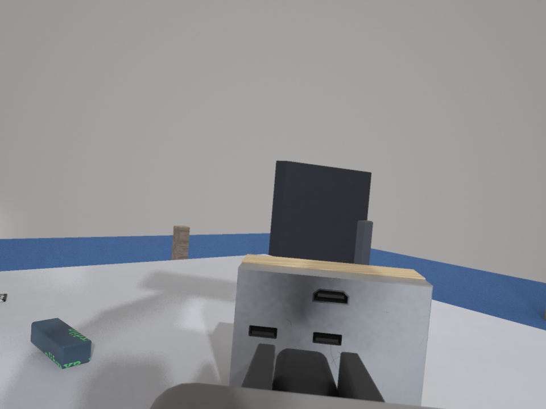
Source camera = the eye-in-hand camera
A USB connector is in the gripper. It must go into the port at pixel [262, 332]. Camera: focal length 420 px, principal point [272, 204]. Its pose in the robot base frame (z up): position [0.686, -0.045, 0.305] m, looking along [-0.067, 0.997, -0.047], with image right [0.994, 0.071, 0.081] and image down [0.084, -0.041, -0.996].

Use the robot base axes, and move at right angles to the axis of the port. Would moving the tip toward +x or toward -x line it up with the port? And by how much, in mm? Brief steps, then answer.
Move to the right ≈ -16.6 mm, along [1.00, 0.00, -0.06]
Move away from the viewer ≈ 1.3 mm, along [-0.06, 0.00, -1.00]
x: -16.6 × 1.0 + 1.3 × -0.06 = -16.7 mm
So: -x, 16.7 mm
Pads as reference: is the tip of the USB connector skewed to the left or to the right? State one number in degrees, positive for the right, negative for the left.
1
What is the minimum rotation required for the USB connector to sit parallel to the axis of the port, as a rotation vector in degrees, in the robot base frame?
[10, 0, -1]
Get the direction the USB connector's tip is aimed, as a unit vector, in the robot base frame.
[-0.01, 0.99, -0.17]
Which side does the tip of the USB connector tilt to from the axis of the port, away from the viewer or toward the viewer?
Away
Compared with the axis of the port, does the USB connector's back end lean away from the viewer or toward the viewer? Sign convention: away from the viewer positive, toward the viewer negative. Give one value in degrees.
-10
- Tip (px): [301, 355]
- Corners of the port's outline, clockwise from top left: [249, 325], [277, 328], [276, 339], [248, 336]
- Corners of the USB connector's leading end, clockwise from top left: [285, 347], [317, 351], [316, 363], [284, 360]
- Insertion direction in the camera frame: [0.07, -0.04, 1.00]
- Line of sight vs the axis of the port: 20°
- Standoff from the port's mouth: 22.0 mm
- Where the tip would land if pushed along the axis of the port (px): [301, 335]
